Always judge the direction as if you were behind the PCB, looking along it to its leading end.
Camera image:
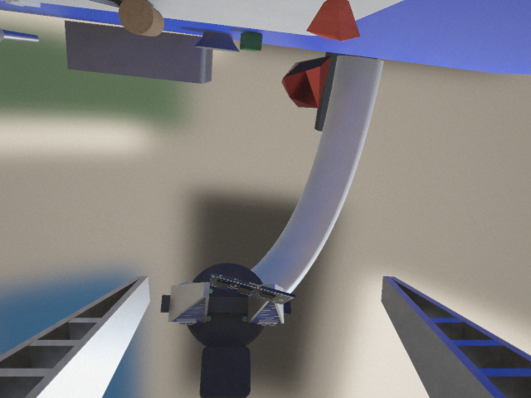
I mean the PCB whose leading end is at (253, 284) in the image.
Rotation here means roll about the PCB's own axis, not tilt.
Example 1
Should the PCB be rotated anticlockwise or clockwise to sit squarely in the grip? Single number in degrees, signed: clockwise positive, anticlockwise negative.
13

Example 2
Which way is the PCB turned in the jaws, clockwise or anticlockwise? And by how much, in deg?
13° anticlockwise
